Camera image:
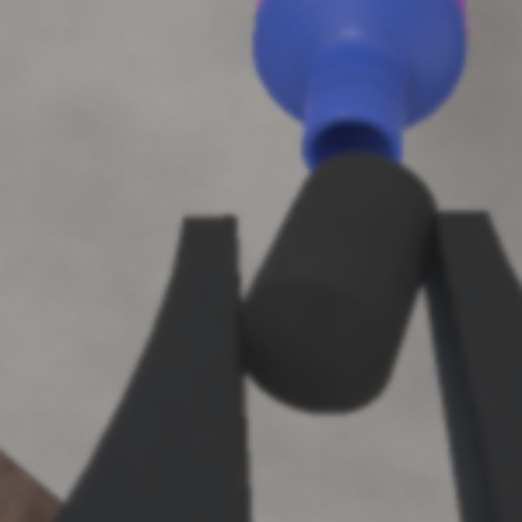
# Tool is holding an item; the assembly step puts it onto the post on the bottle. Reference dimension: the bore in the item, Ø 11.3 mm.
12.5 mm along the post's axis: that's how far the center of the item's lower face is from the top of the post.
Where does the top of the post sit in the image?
(351, 152)
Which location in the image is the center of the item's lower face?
(368, 214)
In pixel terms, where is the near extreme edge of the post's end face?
(353, 112)
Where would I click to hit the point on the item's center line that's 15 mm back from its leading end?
(331, 302)
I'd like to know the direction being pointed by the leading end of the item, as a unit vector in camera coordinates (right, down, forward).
[0.29, -0.52, 0.80]
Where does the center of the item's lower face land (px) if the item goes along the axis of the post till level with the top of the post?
(372, 133)
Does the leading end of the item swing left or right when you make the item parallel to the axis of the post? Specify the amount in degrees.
11° left
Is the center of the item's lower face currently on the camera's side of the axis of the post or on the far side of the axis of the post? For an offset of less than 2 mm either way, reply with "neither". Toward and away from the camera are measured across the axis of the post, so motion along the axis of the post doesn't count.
camera's side
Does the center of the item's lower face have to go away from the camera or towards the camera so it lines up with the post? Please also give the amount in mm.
2.8 mm away
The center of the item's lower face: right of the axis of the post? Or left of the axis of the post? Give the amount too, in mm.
2.0 mm right
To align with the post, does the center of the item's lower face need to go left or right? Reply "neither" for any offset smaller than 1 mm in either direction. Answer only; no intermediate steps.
left
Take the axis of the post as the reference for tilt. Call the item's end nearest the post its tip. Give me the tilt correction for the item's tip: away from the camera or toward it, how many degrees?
Toward the camera, 9°
